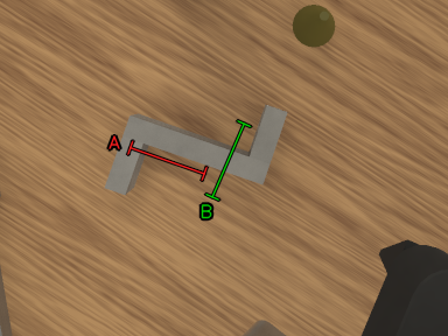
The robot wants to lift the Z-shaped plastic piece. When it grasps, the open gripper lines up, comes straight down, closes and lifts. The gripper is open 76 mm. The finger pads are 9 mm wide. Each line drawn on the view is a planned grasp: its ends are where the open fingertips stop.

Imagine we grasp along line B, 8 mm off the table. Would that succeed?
Yes
